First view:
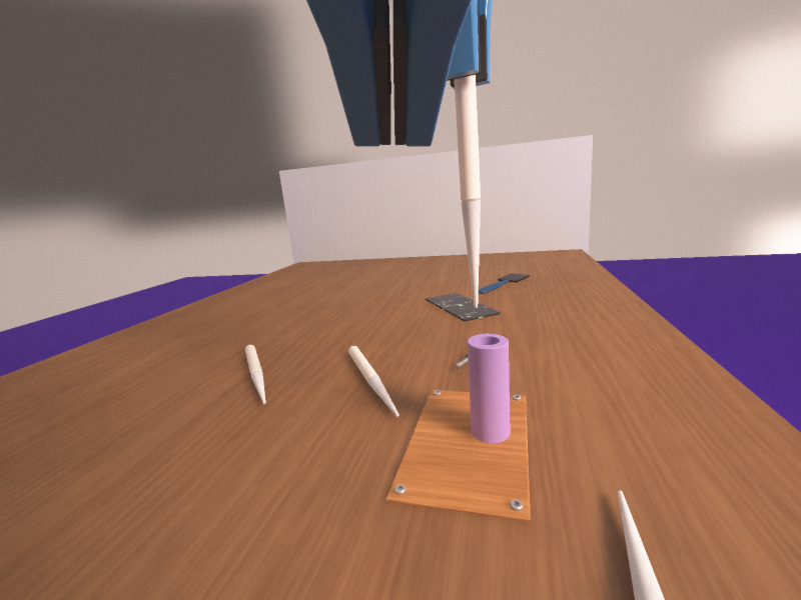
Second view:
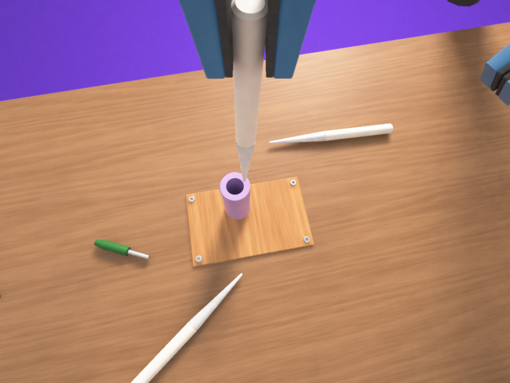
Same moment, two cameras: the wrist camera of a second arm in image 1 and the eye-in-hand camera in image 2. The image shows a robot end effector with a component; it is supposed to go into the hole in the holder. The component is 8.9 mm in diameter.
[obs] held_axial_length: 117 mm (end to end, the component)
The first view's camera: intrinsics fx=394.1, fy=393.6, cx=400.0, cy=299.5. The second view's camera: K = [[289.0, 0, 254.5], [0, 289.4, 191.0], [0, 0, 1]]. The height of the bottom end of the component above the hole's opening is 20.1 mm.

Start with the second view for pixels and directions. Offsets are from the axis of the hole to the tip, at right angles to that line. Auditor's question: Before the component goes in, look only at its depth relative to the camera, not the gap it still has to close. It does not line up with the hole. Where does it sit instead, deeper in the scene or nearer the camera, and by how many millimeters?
Nearer the camera, 4 mm
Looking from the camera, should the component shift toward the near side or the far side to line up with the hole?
Far side
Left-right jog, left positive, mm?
6 mm
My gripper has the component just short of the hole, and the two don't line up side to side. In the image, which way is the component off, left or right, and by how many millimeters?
Right, 6 mm
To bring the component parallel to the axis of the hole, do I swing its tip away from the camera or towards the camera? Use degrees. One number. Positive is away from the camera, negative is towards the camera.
0
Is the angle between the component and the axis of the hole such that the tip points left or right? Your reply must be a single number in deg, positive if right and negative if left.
-1
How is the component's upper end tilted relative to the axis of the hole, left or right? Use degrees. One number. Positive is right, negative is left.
1
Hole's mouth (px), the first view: [487, 340]
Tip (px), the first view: [475, 306]
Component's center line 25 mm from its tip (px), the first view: [473, 257]
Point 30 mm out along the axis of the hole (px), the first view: [485, 284]
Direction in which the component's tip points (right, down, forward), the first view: [0.10, 0.95, 0.28]
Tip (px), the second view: [244, 180]
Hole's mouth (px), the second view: [235, 186]
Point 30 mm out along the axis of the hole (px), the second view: [232, 169]
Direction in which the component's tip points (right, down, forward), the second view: [-0.05, 0.32, 0.95]
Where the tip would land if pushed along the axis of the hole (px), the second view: [244, 191]
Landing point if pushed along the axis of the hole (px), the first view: [477, 344]
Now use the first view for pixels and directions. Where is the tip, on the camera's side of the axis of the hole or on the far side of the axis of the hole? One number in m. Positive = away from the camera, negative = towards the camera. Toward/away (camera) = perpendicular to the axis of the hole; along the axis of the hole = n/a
-0.006
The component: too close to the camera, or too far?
Too close
